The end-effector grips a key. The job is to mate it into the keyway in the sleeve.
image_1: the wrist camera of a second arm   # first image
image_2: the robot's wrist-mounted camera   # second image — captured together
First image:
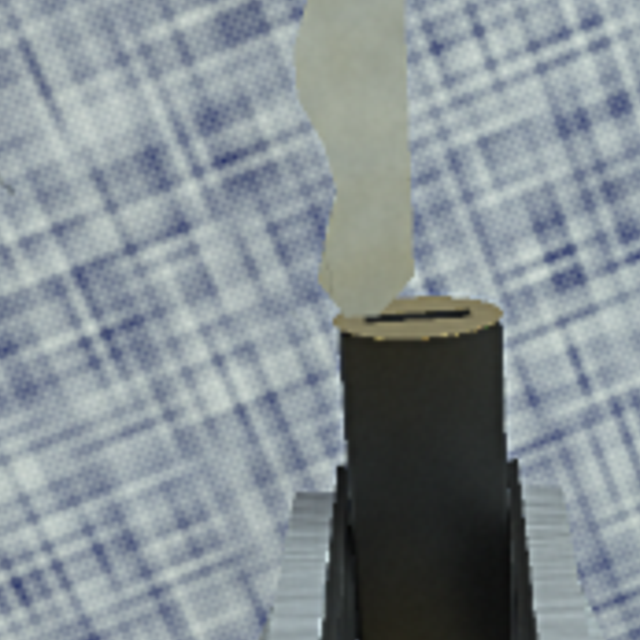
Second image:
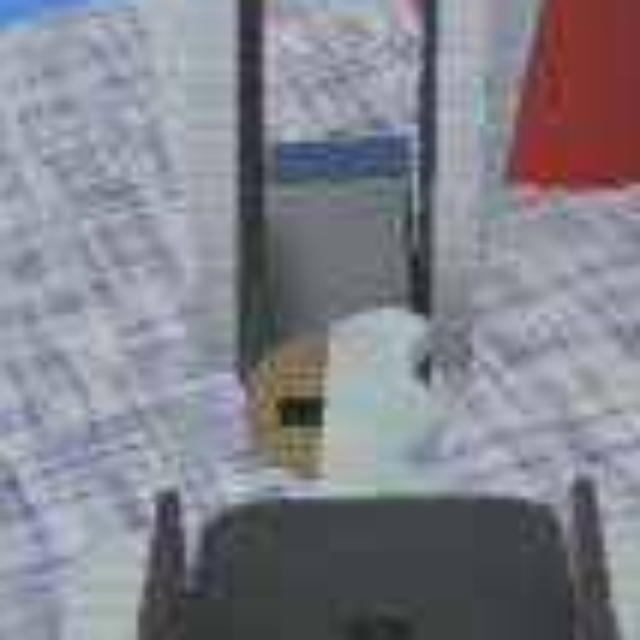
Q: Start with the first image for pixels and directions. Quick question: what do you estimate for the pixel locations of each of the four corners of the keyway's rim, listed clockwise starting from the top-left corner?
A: (364, 316), (468, 309), (472, 317), (365, 324)

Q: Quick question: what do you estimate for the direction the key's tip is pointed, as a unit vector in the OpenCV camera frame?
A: [0.03, 0.92, 0.40]

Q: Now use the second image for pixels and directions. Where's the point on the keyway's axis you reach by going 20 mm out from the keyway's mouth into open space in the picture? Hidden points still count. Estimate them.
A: (329, 553)

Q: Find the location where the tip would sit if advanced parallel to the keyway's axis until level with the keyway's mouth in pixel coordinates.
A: (386, 303)

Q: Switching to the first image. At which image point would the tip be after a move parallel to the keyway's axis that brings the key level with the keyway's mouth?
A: (363, 349)

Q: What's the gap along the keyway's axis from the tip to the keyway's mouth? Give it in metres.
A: 0.0029 m

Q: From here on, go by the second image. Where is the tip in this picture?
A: (387, 322)

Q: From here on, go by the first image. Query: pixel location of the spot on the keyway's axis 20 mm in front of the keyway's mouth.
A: (405, 72)

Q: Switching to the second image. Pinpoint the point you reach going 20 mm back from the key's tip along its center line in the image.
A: (384, 429)

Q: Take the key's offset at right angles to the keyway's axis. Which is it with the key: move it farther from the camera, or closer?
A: Move it farther from the camera, 9.5 mm.

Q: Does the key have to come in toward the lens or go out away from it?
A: out

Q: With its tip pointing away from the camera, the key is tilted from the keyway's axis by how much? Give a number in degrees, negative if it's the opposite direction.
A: 7

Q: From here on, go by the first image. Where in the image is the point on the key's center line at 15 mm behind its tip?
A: (352, 118)

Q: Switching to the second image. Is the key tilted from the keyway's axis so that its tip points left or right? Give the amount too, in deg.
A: Right, 1 deg

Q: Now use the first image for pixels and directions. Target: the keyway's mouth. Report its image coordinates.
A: (417, 316)

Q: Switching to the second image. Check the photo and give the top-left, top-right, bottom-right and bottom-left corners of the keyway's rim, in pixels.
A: (275, 398), (388, 391), (390, 421), (278, 428)

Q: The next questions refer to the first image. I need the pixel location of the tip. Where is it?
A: (361, 311)

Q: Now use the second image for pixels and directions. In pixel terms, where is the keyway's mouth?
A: (333, 410)

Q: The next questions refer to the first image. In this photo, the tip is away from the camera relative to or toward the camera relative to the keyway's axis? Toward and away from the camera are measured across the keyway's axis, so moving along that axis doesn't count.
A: Toward

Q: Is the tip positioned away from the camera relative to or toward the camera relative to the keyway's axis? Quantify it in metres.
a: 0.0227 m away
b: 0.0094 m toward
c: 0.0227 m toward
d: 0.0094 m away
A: b

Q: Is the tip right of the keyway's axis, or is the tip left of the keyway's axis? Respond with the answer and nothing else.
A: Left

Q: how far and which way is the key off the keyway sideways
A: 4.4 mm left
